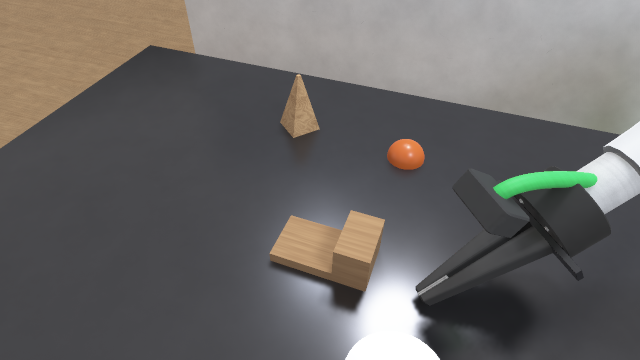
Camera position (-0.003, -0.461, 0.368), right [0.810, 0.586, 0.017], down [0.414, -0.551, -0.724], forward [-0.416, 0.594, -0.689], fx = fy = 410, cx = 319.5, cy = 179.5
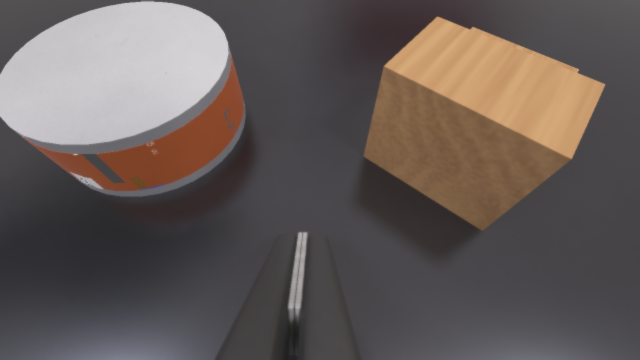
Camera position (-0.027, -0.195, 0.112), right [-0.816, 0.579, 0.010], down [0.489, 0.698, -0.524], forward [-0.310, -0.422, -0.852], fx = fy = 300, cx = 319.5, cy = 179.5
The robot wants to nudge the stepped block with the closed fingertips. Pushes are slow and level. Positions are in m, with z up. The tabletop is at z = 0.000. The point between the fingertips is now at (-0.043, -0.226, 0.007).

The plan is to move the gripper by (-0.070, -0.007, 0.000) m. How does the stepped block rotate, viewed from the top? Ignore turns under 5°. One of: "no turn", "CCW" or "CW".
no turn

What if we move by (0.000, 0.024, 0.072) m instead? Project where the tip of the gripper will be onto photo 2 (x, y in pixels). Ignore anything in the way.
(393, 219)

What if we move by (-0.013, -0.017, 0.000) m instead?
(306, 199)
